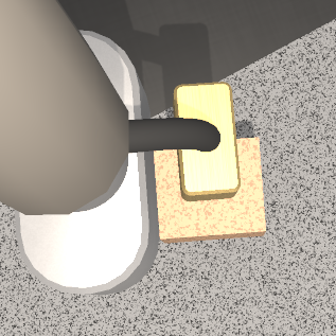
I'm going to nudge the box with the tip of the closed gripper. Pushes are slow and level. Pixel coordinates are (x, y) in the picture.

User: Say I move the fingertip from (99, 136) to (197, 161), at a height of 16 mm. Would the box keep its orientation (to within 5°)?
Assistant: No.
